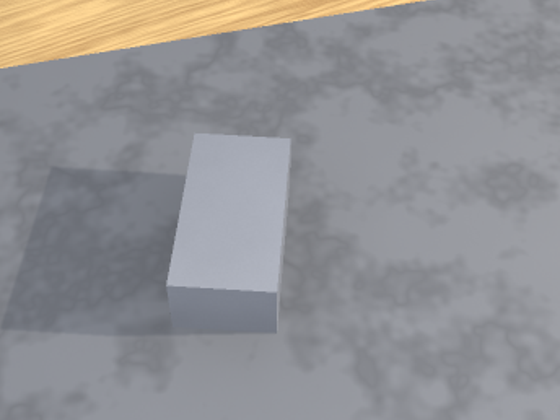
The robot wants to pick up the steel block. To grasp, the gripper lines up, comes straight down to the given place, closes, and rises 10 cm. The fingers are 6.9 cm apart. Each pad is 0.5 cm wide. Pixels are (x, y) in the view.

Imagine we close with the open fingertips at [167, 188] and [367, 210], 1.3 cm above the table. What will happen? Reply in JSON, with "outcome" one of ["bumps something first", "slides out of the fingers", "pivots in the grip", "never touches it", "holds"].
{"outcome": "holds"}
